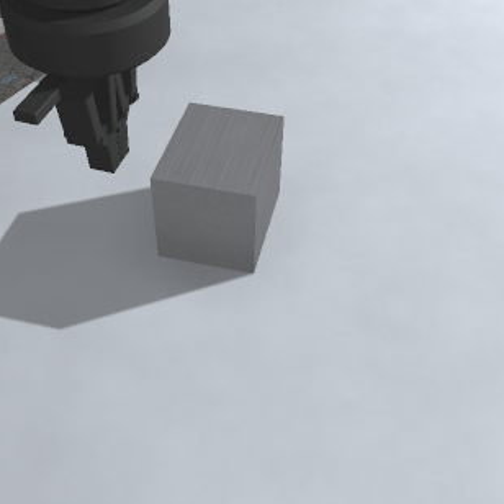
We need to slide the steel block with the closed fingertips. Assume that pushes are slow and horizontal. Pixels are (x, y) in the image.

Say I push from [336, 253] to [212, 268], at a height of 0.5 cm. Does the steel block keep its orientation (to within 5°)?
No
